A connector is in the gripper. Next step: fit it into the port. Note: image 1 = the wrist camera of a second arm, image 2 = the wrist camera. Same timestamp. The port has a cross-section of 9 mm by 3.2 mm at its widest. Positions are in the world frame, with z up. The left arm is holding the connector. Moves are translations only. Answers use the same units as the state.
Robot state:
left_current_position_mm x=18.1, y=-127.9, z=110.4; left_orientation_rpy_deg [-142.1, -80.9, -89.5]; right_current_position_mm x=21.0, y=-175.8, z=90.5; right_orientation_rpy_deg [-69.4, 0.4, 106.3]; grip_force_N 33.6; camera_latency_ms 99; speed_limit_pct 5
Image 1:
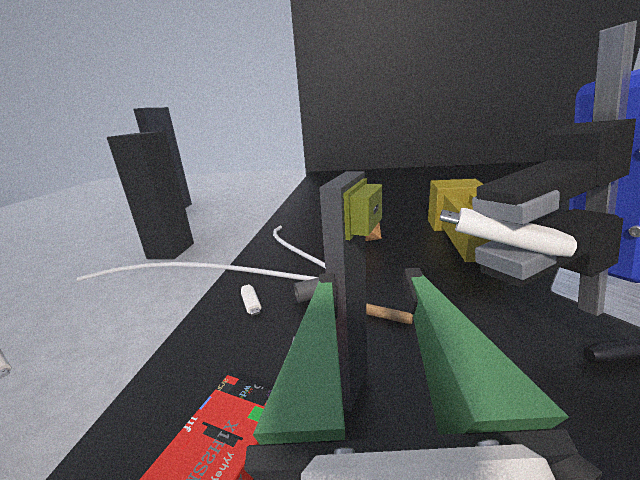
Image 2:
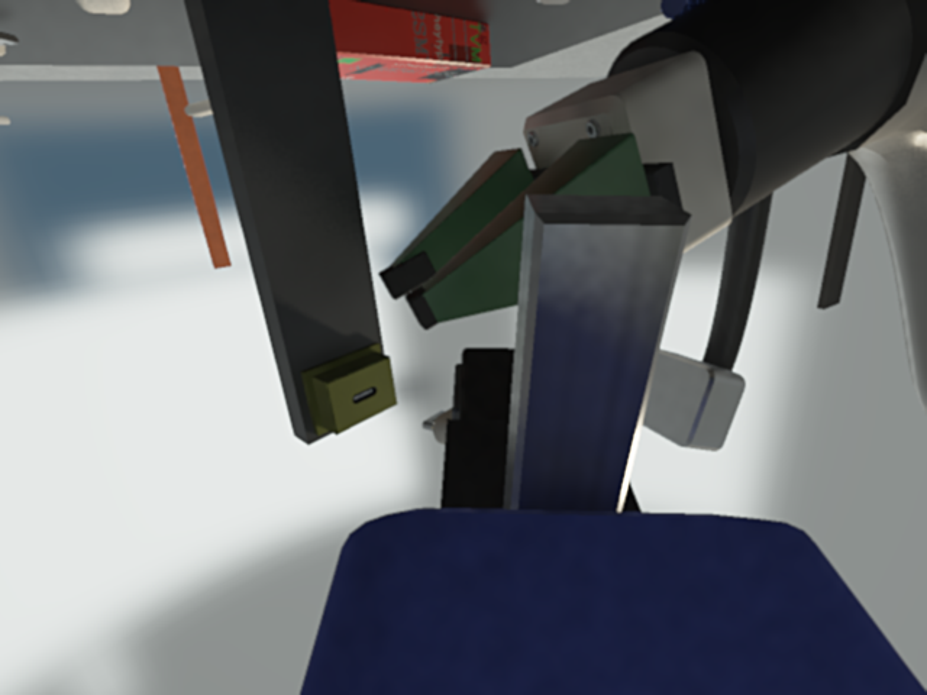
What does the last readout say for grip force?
33.6 N
